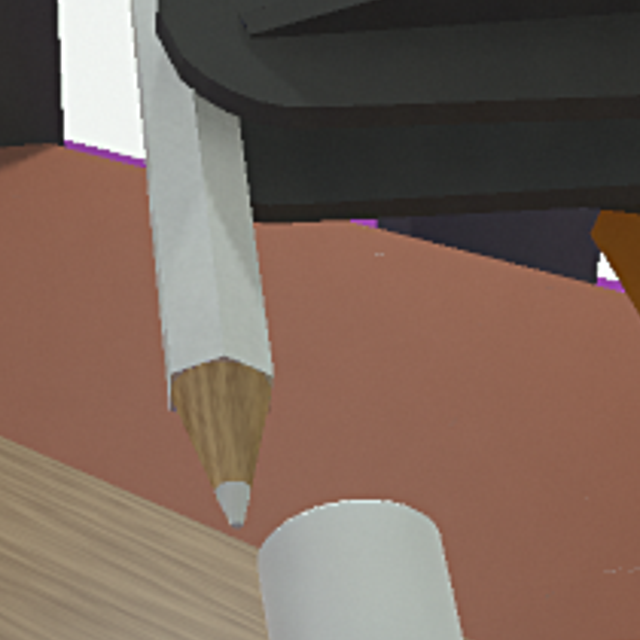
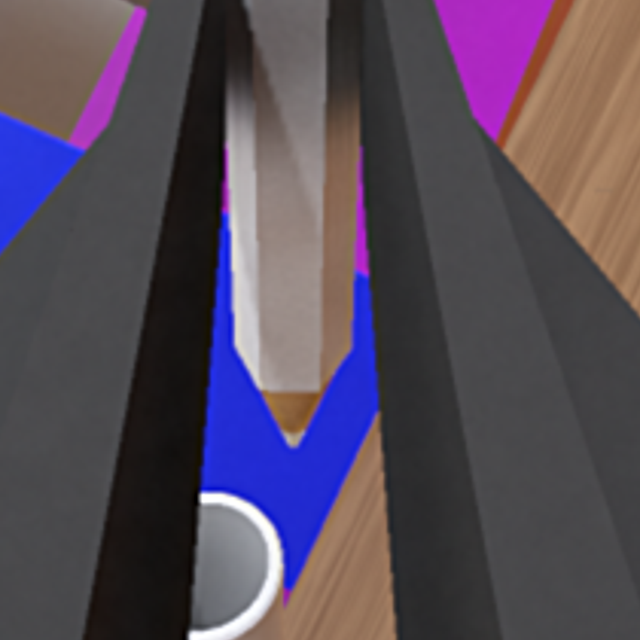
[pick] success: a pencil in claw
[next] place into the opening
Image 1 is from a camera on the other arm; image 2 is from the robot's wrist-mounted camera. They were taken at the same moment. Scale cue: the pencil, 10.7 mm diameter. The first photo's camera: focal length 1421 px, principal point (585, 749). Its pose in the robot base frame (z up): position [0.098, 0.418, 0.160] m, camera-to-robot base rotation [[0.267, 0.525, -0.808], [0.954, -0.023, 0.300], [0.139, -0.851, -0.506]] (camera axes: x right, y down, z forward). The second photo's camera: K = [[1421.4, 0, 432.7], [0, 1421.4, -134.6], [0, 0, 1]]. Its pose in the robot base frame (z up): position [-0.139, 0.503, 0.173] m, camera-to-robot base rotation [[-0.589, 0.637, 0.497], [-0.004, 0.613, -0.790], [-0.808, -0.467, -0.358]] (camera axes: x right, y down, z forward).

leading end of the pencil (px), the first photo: (237, 525)
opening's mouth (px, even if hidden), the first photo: (349, 550)
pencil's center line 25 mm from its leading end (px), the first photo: (211, 310)
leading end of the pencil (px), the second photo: (293, 441)
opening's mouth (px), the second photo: (201, 564)
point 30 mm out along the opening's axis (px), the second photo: (189, 364)
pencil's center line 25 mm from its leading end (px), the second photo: (293, 275)
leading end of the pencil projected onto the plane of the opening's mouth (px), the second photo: (293, 492)
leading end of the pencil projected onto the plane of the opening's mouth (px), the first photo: (249, 605)

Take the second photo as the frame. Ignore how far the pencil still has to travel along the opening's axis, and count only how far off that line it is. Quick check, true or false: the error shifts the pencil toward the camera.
False

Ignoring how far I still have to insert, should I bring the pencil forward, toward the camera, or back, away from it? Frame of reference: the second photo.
I should bring it forward.

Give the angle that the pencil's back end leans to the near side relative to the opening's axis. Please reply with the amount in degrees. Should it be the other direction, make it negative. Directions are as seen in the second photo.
2

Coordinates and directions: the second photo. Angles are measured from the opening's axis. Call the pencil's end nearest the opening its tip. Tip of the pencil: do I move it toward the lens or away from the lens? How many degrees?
Toward the lens, 2°

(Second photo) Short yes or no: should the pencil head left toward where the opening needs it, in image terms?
Yes

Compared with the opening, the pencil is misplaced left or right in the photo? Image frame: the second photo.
Right

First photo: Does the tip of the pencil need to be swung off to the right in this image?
Yes.

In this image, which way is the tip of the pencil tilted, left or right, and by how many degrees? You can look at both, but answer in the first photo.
Left, 2 degrees
